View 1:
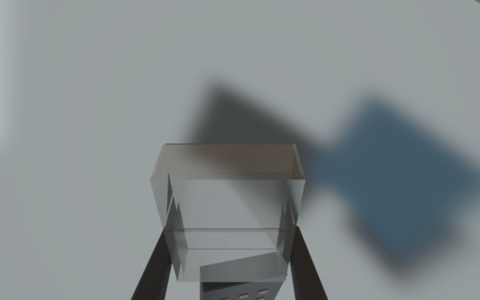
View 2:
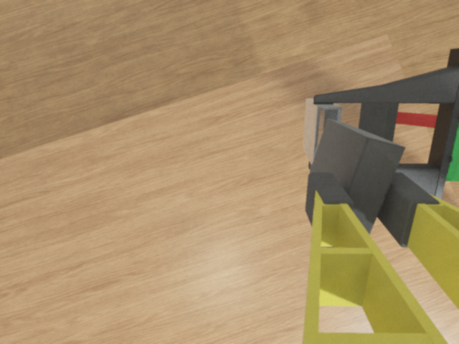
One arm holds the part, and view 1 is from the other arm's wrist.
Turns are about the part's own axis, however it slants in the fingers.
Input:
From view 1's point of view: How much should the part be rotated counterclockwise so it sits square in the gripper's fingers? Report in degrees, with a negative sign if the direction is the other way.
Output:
-15
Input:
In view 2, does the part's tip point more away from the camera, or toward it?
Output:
away
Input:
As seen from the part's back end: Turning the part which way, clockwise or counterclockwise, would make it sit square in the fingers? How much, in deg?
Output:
15° counterclockwise
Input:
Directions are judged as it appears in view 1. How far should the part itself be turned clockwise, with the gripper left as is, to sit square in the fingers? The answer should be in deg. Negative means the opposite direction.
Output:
15
